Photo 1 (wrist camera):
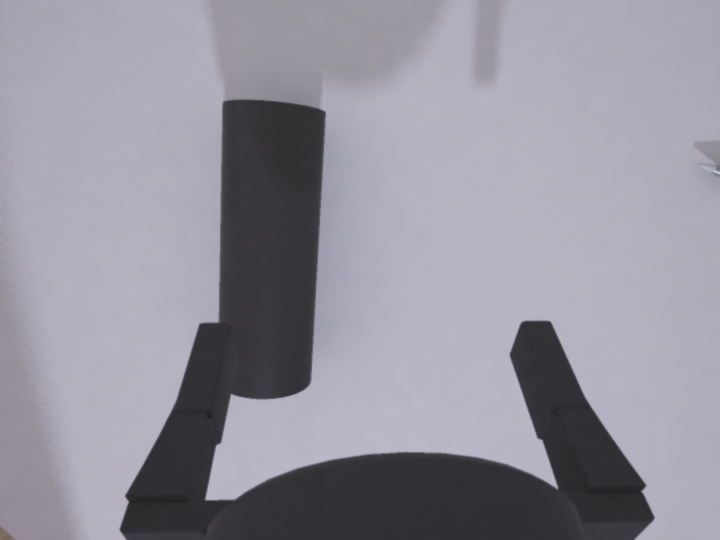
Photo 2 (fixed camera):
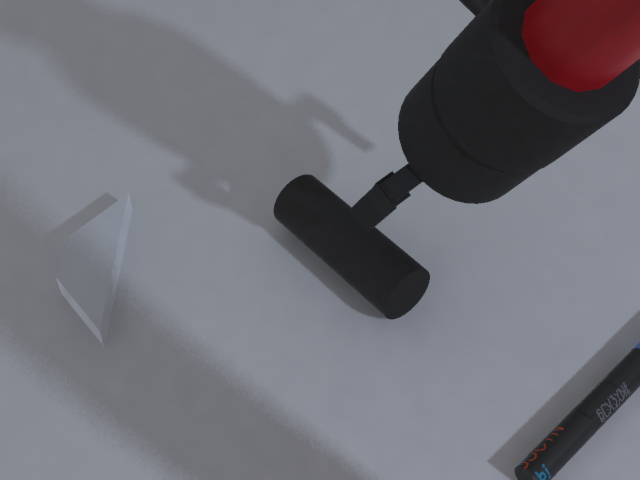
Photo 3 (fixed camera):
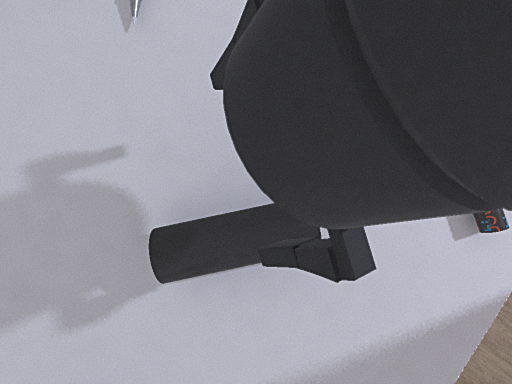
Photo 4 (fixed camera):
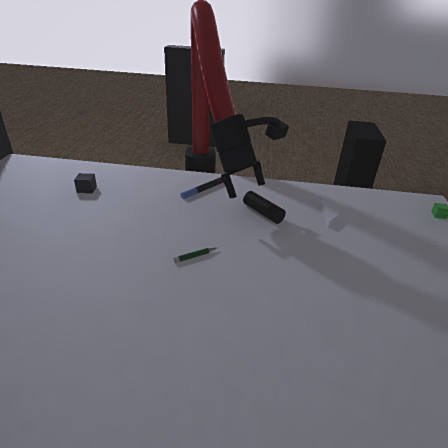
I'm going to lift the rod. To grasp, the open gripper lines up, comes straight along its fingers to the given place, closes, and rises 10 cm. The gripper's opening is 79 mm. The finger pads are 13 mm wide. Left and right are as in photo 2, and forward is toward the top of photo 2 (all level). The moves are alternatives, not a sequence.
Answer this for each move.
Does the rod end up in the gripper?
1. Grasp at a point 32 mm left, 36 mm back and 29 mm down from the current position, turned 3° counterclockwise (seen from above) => No
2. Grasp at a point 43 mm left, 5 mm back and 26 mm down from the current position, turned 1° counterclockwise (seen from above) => No
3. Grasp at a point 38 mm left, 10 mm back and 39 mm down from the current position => Yes
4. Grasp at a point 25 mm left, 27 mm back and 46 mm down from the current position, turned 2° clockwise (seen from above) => Yes
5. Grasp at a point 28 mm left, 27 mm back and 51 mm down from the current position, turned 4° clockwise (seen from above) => Yes
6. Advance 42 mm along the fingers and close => No
